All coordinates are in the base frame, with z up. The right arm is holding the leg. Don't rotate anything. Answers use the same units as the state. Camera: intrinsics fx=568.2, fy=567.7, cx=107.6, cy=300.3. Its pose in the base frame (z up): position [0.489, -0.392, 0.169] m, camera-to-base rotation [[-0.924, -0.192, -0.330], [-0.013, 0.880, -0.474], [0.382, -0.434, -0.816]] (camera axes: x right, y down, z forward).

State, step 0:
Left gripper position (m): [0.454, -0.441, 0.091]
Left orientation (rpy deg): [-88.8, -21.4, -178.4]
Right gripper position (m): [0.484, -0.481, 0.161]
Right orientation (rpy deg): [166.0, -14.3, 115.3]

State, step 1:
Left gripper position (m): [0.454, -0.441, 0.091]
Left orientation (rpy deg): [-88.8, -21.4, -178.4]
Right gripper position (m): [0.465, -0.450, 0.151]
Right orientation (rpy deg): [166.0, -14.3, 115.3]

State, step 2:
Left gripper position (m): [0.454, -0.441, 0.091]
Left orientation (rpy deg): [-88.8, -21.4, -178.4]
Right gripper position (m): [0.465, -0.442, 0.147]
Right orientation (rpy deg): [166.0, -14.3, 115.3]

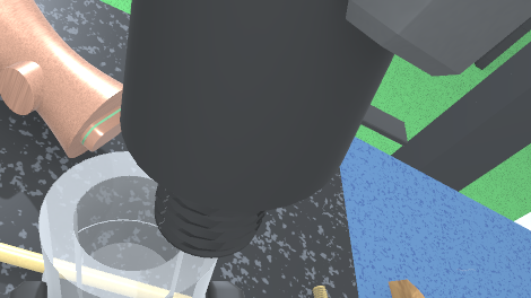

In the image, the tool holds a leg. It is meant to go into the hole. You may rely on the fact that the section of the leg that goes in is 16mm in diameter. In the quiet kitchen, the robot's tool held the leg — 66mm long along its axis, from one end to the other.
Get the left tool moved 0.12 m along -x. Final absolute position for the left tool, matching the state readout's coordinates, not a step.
[0.334, -0.441, 0.091]
